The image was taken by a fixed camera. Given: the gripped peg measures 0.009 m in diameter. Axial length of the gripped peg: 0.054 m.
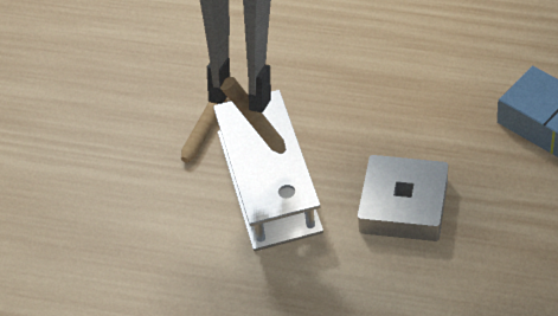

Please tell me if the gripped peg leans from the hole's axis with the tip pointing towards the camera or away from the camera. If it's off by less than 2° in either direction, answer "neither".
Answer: Towards
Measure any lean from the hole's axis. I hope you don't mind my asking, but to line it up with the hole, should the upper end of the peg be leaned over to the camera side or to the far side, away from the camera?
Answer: Camera side
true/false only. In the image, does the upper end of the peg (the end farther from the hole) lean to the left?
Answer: true
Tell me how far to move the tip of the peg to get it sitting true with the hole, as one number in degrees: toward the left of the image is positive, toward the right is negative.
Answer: 25°
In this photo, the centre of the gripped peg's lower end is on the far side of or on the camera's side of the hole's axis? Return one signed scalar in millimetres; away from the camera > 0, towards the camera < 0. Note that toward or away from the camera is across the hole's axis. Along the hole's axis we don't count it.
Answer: +15.2
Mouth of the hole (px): [286, 191]
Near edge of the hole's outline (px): [287, 198]
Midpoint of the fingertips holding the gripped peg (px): [239, 101]
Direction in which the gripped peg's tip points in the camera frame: [0.46, 0.66, 0.60]
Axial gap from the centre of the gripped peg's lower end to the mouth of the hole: 15.6 mm
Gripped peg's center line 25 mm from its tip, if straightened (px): [278, 120]
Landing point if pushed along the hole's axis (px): [285, 169]
